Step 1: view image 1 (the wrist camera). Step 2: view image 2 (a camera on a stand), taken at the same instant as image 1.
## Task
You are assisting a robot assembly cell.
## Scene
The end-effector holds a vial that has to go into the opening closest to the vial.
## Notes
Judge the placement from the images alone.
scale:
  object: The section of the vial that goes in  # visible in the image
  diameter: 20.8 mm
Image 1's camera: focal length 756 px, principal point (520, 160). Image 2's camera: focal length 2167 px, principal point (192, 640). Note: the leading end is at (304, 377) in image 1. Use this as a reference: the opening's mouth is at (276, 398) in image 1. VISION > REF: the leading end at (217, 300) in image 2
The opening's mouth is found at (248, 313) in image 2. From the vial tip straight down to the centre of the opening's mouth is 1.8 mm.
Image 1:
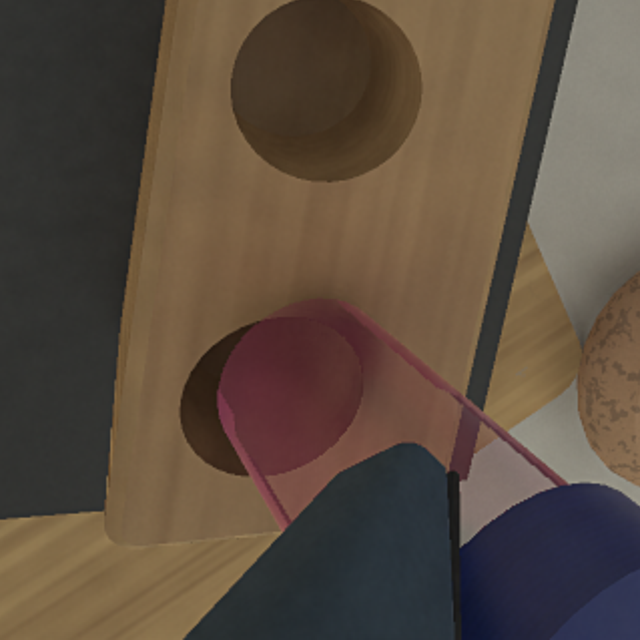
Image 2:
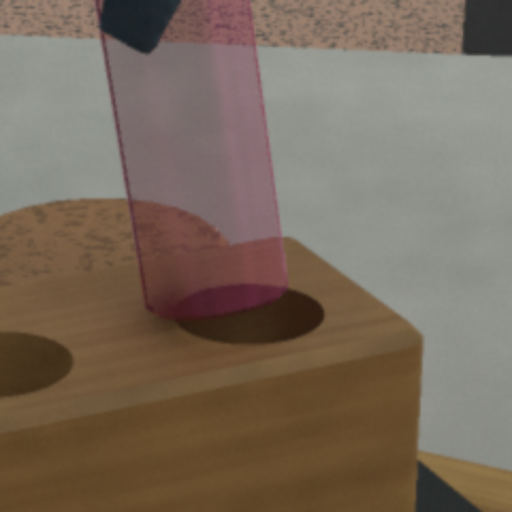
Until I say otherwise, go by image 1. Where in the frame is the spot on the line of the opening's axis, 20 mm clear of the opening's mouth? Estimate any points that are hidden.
(304, 502)
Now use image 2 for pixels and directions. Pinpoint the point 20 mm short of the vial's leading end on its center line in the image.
(196, 161)
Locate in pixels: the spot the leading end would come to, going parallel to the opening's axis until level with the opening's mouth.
(217, 312)
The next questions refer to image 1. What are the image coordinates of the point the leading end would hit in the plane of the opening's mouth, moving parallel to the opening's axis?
(301, 369)
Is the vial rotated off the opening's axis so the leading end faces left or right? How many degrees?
10° left
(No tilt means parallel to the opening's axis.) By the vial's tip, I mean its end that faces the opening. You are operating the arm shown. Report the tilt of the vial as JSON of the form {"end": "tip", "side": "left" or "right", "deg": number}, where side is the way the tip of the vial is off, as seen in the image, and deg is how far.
{"end": "tip", "side": "left", "deg": 10}
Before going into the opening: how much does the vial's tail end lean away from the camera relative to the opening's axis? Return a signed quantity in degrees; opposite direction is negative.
0
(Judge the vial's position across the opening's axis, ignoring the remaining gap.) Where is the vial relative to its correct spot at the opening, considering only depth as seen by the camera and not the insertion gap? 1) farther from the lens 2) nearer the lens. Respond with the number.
2
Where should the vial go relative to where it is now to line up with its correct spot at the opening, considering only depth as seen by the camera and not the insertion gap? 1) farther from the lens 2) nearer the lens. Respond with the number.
1
